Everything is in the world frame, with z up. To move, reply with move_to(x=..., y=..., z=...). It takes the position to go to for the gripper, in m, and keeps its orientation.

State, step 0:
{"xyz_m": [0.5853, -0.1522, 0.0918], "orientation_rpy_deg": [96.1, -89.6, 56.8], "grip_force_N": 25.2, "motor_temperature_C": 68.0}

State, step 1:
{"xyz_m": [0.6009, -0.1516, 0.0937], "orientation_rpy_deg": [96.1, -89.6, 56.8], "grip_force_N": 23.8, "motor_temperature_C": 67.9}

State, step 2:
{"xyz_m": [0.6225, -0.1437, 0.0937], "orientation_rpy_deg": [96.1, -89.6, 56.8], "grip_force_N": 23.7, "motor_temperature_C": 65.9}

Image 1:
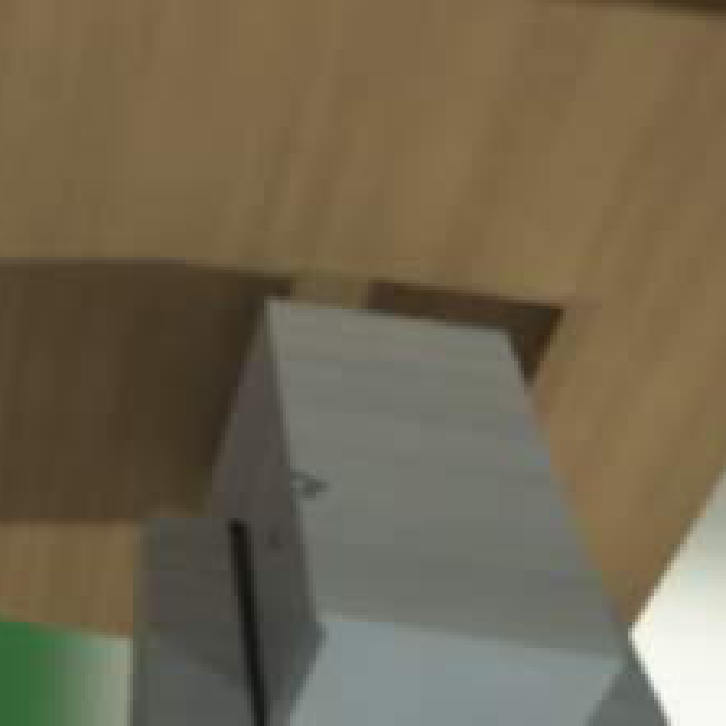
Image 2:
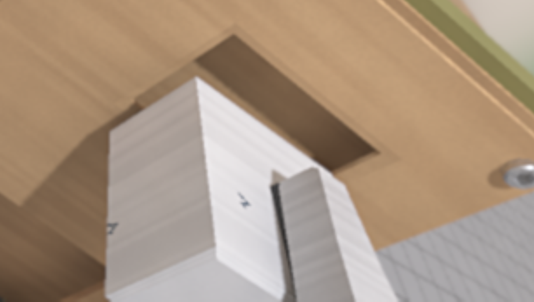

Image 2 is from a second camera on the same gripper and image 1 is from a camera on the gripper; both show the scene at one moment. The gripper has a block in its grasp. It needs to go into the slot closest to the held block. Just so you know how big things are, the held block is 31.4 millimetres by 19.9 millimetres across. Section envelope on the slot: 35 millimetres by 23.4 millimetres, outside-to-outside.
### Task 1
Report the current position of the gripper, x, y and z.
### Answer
[0.6225, -0.1437, 0.0937]
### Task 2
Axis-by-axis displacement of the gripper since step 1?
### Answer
[0.0216, 0.0079, 0.0000]
